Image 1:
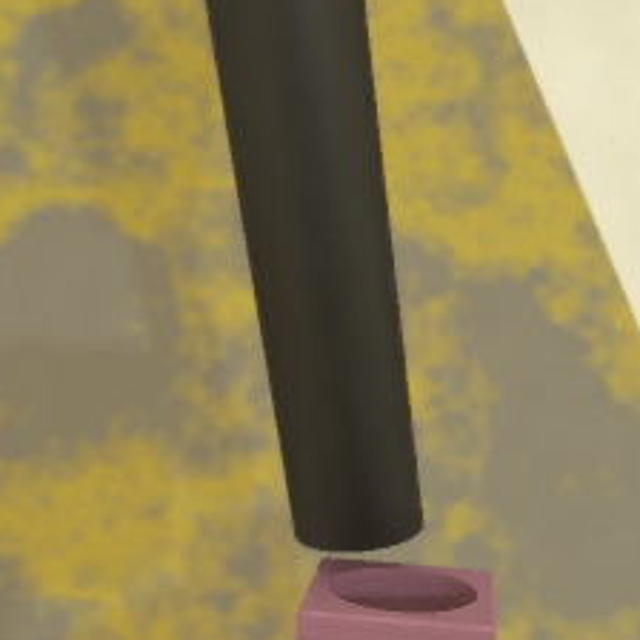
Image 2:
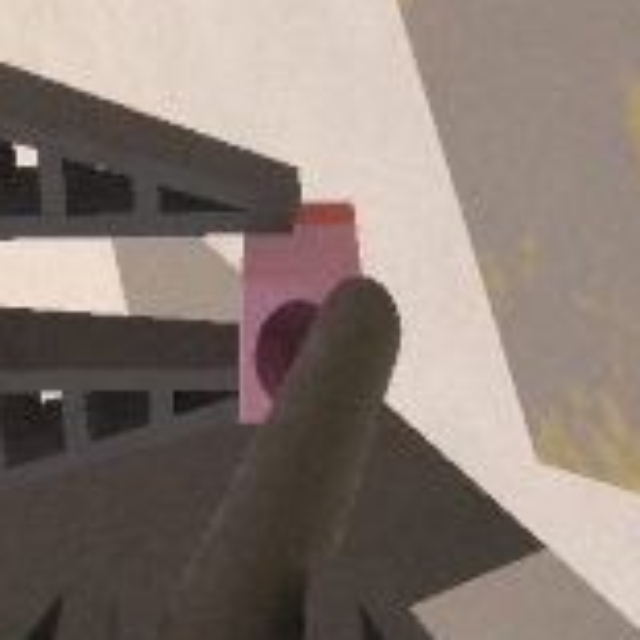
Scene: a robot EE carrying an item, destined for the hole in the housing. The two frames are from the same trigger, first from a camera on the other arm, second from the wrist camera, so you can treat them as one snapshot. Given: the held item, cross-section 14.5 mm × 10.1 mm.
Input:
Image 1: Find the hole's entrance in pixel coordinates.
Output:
(402, 588)

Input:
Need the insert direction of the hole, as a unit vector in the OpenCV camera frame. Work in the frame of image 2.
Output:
[0.06, -0.31, 0.95]

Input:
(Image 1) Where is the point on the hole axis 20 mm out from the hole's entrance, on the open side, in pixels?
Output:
(412, 399)

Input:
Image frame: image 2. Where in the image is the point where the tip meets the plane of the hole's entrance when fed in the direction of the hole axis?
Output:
(357, 318)

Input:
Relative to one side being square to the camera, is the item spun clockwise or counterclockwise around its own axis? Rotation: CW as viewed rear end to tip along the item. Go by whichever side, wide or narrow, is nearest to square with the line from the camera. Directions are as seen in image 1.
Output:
clockwise

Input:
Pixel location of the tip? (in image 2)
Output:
(359, 333)

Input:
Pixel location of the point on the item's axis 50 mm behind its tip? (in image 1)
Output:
(291, 49)

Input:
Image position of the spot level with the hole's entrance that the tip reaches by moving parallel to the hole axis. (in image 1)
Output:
(357, 560)

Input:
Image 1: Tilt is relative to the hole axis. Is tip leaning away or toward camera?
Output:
away

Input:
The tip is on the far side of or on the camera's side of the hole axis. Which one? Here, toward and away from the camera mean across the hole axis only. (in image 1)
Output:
far side

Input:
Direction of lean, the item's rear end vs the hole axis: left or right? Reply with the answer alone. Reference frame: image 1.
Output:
left

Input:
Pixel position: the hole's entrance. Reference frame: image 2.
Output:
(299, 356)

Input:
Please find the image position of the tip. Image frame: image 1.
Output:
(359, 528)

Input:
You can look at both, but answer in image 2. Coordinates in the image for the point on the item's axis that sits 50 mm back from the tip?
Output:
(279, 532)

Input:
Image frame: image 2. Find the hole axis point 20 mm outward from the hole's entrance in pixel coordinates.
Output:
(302, 447)

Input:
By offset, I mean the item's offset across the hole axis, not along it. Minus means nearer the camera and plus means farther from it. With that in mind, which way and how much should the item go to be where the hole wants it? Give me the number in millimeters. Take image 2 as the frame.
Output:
+5 mm
